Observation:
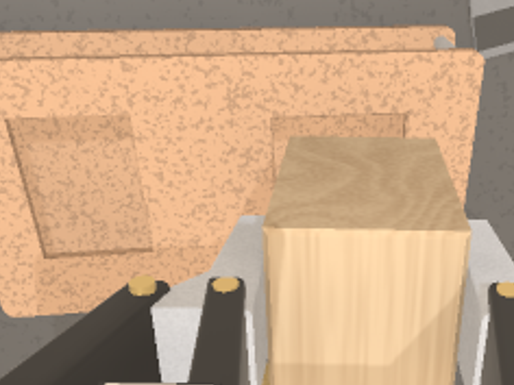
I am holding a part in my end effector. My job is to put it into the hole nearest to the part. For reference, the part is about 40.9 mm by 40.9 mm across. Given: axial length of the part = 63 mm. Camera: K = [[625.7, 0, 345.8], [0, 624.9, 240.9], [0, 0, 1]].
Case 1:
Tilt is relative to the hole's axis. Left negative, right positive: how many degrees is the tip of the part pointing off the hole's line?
7°
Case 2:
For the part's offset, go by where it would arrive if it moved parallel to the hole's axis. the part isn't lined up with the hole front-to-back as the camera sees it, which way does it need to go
back, away from the camera
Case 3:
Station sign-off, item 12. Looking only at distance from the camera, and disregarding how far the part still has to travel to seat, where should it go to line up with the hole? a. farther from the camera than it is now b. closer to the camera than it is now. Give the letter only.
a
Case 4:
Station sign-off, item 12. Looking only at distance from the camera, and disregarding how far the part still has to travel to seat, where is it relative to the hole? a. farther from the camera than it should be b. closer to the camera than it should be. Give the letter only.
b
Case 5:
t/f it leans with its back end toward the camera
true
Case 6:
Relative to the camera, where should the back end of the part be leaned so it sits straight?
Away from the camera
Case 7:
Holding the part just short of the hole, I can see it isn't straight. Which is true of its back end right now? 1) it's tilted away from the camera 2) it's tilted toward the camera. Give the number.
2
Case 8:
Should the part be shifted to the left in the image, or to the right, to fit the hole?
It should be shifted to the left.
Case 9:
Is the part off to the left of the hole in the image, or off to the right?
It's off to the right.
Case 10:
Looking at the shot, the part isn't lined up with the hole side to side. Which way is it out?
Right
